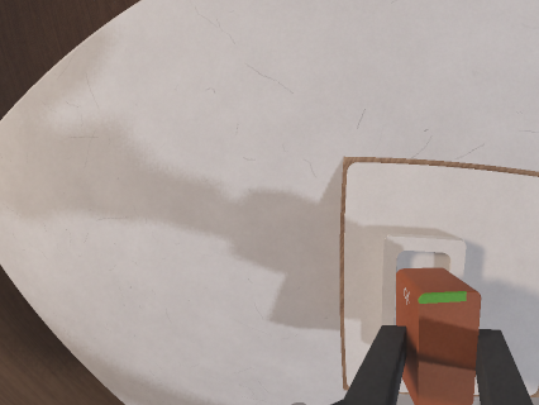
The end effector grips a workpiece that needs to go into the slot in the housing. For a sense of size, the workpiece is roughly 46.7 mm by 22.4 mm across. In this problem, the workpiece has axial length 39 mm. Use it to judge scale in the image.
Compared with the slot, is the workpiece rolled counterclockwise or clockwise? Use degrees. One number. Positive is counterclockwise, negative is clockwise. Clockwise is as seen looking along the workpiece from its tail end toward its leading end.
2

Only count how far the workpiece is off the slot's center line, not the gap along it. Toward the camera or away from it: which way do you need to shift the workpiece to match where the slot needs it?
Toward

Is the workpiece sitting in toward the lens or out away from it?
out

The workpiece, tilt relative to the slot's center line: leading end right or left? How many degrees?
15° left

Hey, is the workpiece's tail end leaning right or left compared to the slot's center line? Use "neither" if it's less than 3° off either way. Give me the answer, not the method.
Right
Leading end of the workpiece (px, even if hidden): [420, 319]
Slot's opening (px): [421, 302]
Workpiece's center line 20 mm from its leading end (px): [433, 336]
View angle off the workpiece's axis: 24°
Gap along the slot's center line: 19.6 mm
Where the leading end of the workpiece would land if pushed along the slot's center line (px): [421, 305]
